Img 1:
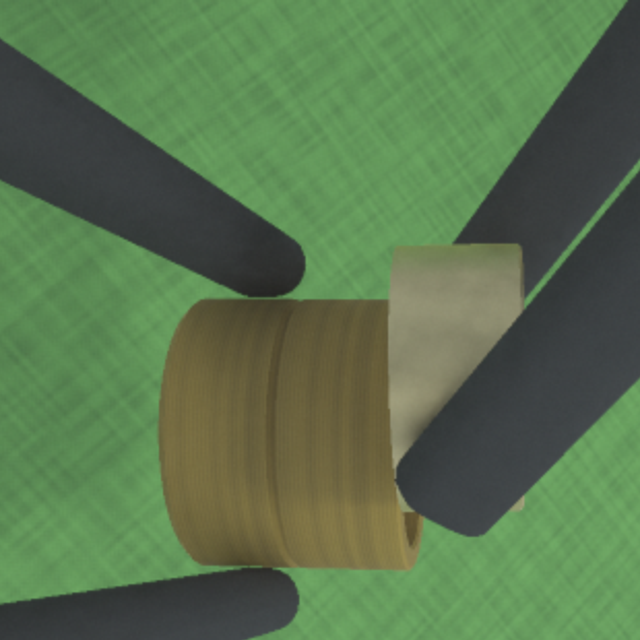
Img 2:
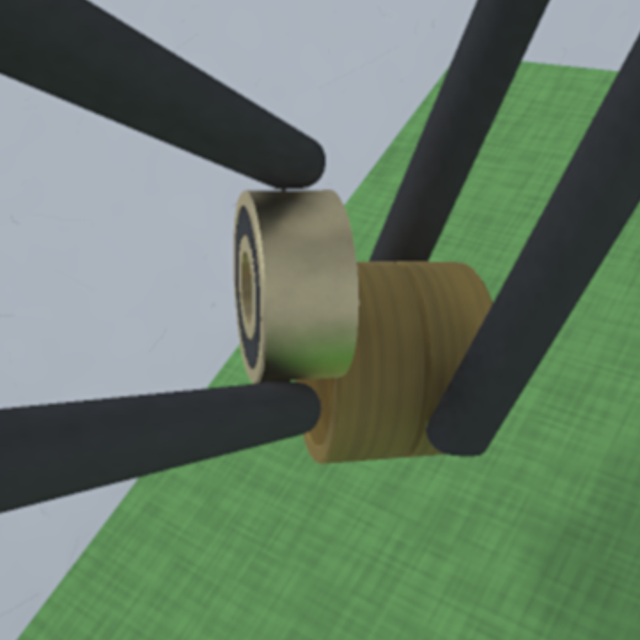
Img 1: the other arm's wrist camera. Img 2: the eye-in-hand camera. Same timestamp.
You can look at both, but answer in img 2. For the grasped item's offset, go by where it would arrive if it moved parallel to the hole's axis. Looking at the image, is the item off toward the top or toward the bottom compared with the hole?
It's off toward the top of the image.
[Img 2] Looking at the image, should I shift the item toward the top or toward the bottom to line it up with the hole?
Shift it toward the bottom of the image.
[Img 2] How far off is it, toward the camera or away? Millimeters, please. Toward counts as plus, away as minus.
+15.8 mm
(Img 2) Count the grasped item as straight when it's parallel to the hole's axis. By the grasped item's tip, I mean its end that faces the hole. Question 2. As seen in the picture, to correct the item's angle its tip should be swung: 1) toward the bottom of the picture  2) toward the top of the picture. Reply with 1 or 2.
1
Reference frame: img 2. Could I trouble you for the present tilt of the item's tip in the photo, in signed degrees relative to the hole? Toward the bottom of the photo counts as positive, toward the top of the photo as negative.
-3°
